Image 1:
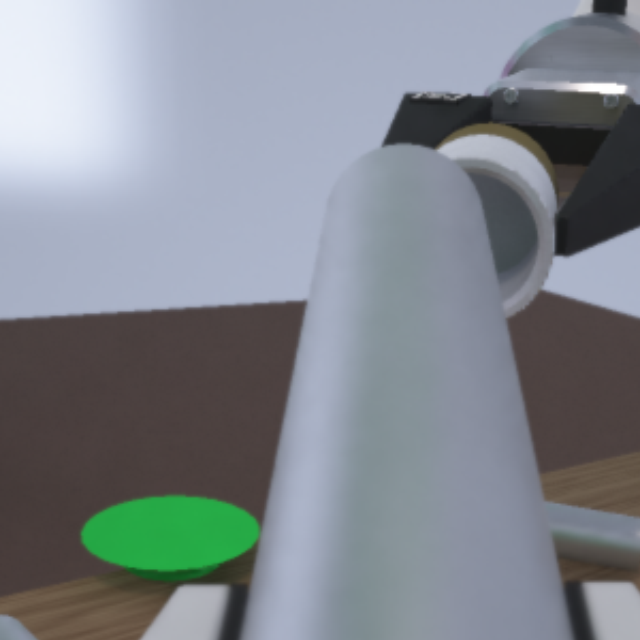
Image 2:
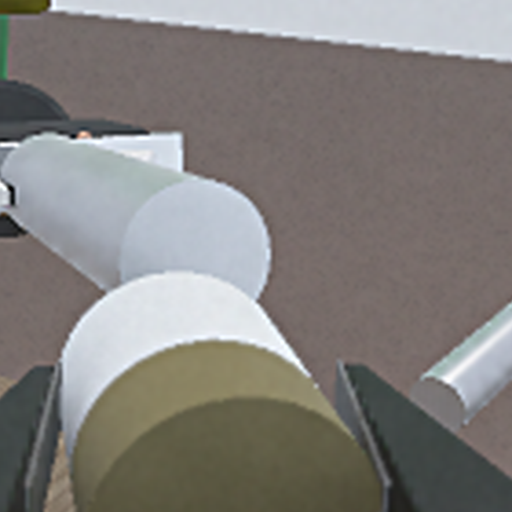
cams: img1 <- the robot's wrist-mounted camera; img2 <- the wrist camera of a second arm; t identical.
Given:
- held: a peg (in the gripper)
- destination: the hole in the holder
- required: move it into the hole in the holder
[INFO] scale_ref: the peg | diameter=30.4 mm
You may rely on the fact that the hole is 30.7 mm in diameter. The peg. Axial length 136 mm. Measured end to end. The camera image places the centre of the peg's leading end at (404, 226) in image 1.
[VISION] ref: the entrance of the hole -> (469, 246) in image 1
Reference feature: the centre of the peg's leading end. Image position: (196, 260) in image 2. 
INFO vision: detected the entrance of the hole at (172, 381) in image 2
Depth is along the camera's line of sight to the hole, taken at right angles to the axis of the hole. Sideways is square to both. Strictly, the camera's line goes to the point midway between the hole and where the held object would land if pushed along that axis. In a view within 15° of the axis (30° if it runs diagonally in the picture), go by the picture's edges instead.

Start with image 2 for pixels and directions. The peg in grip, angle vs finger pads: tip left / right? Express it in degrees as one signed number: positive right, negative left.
0.0
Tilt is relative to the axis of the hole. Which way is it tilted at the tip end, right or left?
right
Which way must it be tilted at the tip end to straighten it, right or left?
left
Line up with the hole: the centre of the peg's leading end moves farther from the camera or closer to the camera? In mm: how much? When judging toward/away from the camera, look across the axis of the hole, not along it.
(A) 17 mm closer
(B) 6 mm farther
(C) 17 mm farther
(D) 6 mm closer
B
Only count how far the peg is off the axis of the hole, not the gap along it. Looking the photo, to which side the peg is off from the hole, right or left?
Right
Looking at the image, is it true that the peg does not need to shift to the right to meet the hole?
Yes
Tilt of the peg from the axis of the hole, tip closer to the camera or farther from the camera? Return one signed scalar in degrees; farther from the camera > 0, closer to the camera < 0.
-1.5
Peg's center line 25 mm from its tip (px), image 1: (404, 277)
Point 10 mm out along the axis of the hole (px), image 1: (464, 257)
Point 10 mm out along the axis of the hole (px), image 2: (163, 359)
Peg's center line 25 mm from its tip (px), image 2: (157, 239)
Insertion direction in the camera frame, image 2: [0.16, 0.31, -0.94]
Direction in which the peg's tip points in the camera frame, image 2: [0.32, 0.20, -0.93]
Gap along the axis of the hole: 32 mm
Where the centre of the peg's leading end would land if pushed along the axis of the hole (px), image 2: (230, 314)
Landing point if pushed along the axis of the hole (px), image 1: (427, 192)
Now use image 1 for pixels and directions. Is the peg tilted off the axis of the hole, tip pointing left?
Yes
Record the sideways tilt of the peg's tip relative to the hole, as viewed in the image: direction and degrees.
Left, 9.1°
